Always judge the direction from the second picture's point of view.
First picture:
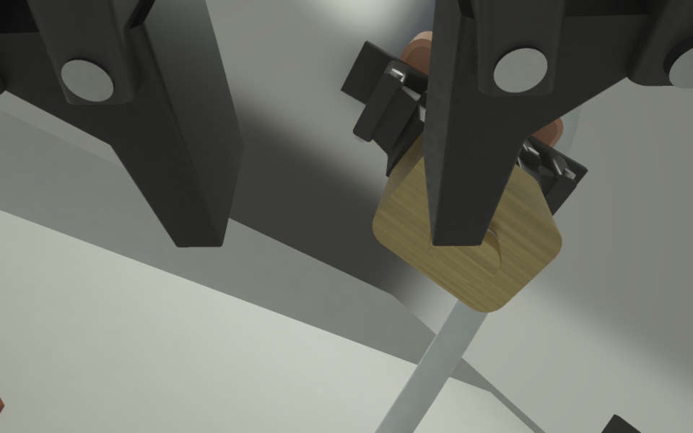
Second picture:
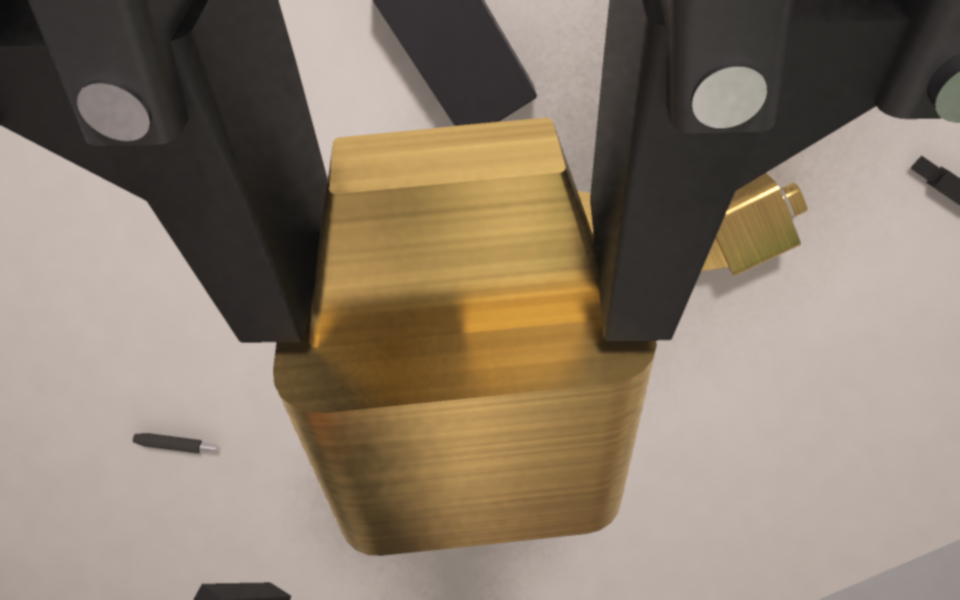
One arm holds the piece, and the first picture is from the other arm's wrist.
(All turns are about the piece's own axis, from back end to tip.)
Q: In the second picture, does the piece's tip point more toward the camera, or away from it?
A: away
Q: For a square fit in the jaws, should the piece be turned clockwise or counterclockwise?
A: clockwise
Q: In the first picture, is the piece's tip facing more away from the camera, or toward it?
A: toward
